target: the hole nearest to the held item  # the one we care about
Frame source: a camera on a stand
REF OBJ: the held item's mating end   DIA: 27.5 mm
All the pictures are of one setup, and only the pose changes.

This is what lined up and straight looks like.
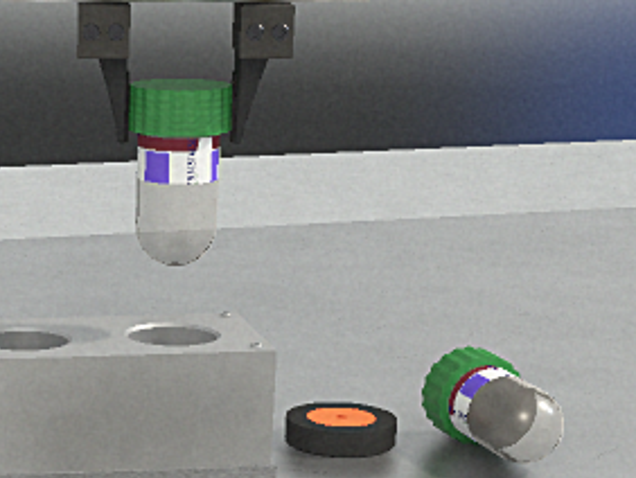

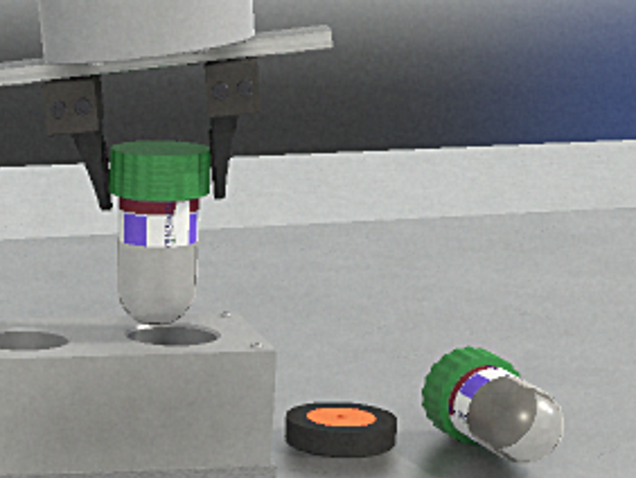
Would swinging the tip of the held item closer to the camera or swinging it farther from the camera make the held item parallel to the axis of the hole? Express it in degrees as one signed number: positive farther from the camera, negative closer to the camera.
0.0
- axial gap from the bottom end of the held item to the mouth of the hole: 3.3 mm

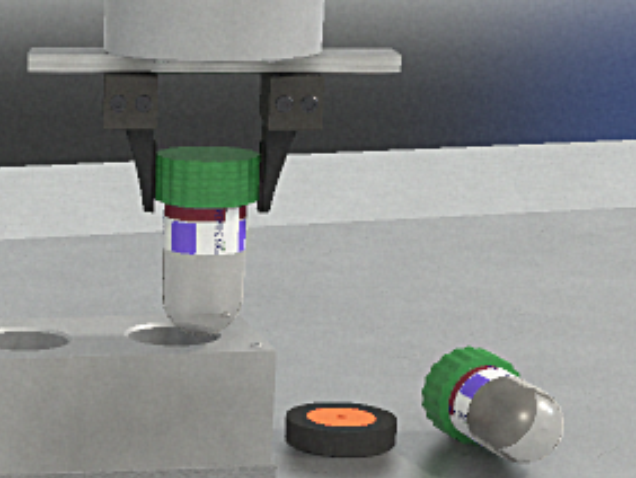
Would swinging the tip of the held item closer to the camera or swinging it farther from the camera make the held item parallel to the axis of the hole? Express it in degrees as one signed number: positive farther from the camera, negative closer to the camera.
0.0
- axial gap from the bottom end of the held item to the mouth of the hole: 3.8 mm
